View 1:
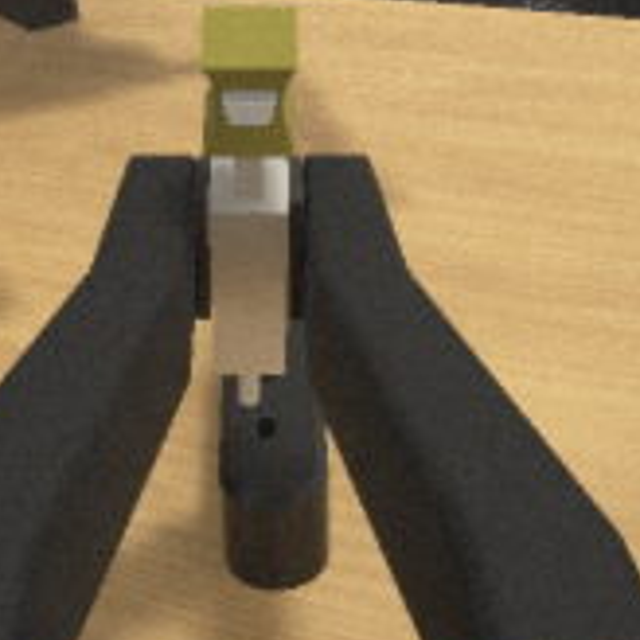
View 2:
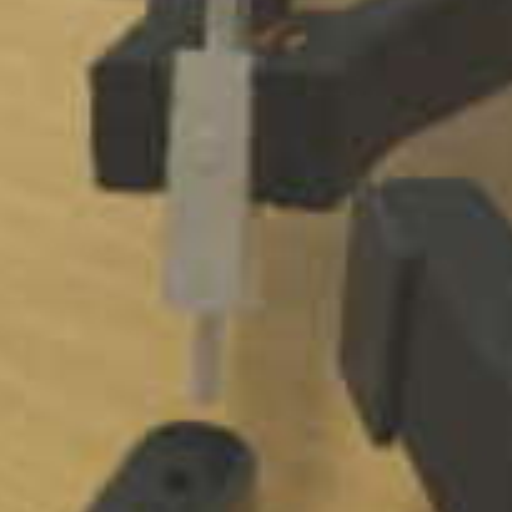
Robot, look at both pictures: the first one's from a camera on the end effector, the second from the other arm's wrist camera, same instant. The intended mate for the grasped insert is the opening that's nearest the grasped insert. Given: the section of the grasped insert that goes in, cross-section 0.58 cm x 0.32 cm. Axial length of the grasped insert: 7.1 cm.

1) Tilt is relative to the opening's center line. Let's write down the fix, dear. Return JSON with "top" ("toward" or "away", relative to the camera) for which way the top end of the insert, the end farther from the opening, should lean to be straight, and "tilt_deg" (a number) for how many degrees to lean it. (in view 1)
{"top": "away", "tilt_deg": 17}

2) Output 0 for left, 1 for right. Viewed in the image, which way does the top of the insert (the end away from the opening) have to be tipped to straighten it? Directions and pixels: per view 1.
0

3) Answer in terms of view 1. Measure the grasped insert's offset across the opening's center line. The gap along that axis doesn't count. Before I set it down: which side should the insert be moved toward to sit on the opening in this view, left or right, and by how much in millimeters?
Right, 2.4 millimeters

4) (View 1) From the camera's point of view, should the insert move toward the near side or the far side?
Toward the far side.

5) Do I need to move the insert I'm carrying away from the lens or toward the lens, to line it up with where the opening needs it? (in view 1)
I need to move it away from the lens.

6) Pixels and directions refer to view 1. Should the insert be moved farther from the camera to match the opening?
Yes
